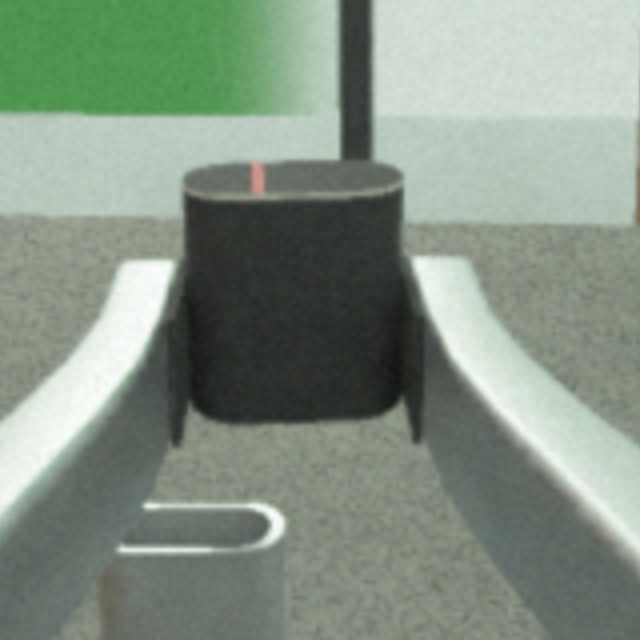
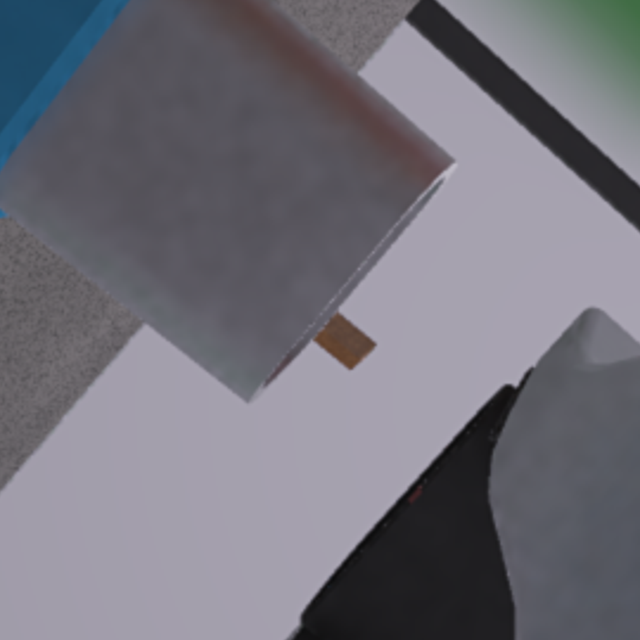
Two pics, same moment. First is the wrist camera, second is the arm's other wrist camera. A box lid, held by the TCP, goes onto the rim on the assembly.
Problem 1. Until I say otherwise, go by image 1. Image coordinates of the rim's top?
(189, 526)
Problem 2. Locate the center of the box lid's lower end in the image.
(296, 397)
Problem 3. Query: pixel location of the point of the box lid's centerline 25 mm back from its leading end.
(292, 191)
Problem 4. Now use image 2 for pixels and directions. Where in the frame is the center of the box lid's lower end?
(402, 499)
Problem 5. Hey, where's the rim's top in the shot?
(353, 283)
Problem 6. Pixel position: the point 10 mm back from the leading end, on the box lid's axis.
(502, 582)
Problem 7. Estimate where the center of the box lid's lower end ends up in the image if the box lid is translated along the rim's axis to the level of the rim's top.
(268, 393)
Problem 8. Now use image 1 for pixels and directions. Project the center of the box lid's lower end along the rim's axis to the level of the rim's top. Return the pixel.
(298, 497)
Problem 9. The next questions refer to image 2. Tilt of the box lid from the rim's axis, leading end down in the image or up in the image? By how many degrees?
up, 1.0°
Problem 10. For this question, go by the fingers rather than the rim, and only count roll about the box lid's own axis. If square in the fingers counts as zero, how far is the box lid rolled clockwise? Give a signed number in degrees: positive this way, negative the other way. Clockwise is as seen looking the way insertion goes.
-2.5
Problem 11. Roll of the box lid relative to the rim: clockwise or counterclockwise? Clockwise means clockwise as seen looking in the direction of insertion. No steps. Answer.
counterclockwise
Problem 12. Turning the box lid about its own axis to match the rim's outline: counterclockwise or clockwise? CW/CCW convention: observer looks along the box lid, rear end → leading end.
clockwise
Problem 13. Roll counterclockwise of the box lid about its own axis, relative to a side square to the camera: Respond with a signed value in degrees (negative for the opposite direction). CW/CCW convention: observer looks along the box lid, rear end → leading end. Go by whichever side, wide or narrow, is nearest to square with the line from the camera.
24.9
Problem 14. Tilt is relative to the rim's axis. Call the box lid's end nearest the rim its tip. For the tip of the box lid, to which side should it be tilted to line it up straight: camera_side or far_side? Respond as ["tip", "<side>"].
["tip", "camera_side"]
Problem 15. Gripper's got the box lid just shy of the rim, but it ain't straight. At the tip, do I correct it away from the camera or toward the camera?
Toward
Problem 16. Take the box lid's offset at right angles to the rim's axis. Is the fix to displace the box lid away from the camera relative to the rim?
No
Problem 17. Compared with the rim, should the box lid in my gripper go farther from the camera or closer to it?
It should go closer to the camera.
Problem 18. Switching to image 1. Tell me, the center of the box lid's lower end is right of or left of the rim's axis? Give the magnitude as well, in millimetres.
right, 12.8 mm
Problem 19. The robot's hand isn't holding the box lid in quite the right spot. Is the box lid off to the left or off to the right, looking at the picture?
It's off to the right.
